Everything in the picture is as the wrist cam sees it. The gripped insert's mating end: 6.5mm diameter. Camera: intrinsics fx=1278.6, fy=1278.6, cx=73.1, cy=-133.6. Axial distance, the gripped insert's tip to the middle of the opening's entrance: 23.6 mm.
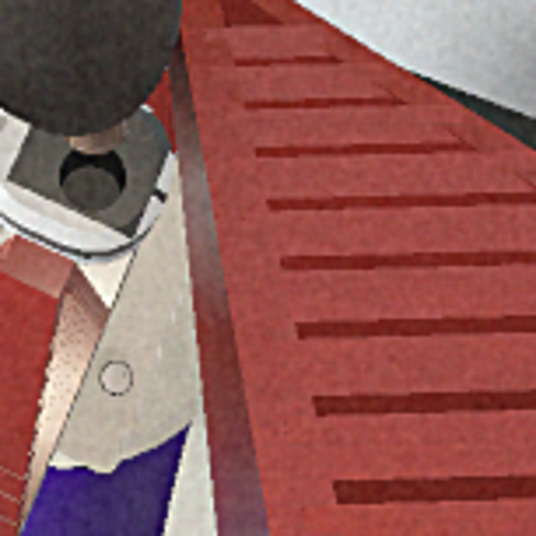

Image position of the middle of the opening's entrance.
(92, 176)

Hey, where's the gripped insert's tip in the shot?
(95, 119)

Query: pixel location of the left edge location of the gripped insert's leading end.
(60, 120)

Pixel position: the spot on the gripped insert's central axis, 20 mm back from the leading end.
(81, 67)

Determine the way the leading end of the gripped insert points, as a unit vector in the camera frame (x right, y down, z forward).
[0.07, 0.39, 0.92]

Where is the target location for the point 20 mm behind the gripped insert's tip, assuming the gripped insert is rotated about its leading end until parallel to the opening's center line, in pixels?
(101, 66)

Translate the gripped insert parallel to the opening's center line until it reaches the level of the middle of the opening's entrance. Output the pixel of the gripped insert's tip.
(90, 163)

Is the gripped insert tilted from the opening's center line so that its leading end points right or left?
right

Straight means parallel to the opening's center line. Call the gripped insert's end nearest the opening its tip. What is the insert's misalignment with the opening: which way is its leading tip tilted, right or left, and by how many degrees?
Right, 4.5 degrees

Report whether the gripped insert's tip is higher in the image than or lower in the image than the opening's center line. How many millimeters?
higher, 1.4 mm

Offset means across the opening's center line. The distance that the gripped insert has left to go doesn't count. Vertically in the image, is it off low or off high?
High

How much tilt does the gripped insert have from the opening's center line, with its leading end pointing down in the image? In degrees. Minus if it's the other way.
-0.2
